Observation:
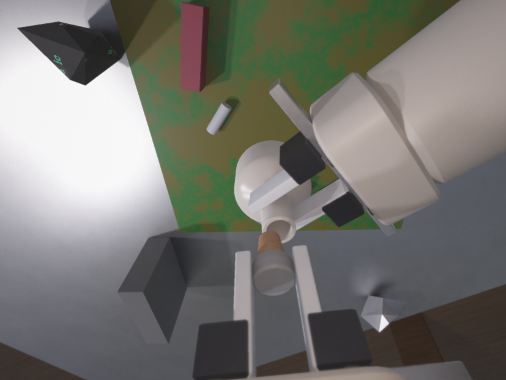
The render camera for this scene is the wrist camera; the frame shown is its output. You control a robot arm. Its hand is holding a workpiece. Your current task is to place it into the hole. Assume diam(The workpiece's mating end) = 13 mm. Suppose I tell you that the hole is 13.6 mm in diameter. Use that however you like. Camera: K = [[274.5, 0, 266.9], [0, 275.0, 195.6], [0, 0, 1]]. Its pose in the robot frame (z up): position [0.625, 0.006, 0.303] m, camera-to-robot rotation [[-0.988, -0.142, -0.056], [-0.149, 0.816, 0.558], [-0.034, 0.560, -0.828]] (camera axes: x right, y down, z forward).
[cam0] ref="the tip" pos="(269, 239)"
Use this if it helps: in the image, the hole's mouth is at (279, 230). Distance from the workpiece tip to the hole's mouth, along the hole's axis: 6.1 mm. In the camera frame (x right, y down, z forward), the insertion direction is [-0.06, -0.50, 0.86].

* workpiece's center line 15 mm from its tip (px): (271, 260)
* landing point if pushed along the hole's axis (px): (268, 231)

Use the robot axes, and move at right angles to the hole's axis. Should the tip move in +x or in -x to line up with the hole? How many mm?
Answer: 5 mm -x
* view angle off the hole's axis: 38°
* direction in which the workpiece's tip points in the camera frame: [-0.07, -0.50, 0.86]

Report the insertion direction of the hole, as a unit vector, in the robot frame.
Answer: [0.08, 0.08, -0.99]
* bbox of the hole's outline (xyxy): [266, 220, 292, 241]

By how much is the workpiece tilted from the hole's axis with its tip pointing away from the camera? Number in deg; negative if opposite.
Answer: 0

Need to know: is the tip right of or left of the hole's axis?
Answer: left

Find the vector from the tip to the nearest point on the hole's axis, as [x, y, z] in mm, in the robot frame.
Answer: [-5.4, -1.2, -0.5]
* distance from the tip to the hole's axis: 6 mm
